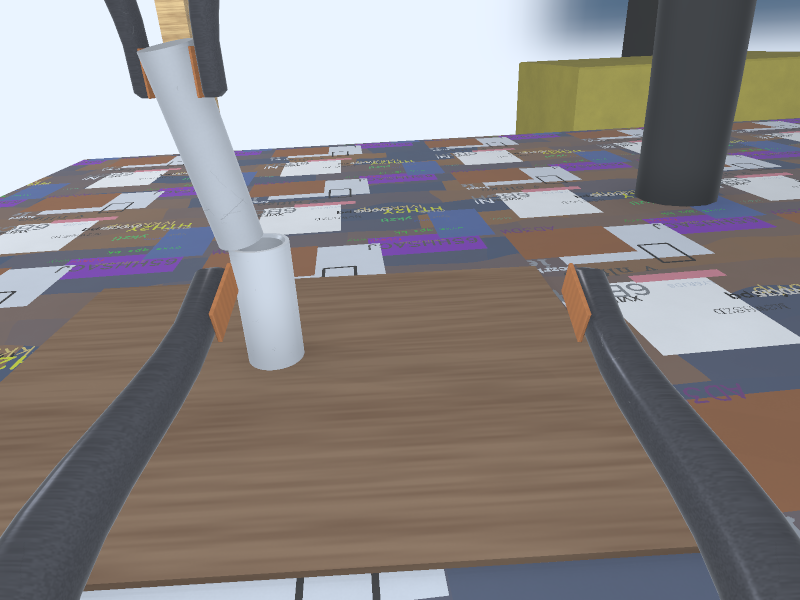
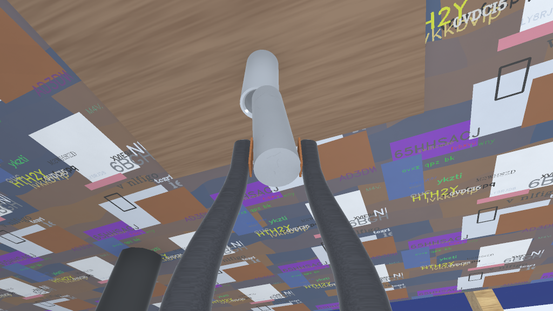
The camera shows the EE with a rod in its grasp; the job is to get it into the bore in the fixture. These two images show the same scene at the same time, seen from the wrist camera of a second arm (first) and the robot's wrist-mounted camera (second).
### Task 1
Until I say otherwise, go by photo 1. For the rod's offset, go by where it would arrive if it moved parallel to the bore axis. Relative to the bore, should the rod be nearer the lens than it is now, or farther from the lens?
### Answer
Farther
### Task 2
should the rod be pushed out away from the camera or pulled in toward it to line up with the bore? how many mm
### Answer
pushed out away from the camera, 1.2 mm
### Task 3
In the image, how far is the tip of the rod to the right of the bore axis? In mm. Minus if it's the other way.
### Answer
-7.2
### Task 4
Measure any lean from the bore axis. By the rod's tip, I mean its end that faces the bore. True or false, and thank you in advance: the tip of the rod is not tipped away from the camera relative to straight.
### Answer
False
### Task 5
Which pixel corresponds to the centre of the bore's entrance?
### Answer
(258, 242)
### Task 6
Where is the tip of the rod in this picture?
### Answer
(241, 238)
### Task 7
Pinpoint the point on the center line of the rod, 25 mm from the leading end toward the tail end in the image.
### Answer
(220, 185)
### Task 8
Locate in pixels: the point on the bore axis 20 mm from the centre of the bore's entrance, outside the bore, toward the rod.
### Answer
(251, 198)
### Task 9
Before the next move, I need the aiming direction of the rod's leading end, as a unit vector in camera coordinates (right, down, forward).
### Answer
[0.18, 0.81, 0.56]
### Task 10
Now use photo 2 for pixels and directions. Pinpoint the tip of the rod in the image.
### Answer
(266, 99)
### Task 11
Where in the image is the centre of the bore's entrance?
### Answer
(259, 104)
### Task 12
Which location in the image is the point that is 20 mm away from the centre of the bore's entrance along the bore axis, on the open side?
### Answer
(258, 121)
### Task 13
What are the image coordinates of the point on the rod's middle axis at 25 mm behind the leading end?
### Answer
(269, 115)
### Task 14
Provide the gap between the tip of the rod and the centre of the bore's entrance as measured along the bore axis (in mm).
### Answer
3.0
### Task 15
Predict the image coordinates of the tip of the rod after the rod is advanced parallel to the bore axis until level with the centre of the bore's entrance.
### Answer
(267, 97)
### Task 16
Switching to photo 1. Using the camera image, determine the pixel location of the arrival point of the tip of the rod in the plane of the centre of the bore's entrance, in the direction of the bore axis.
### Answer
(242, 245)
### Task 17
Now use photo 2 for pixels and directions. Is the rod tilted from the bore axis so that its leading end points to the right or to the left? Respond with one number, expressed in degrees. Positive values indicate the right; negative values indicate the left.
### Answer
-4
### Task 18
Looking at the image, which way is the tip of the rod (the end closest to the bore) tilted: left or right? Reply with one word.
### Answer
left
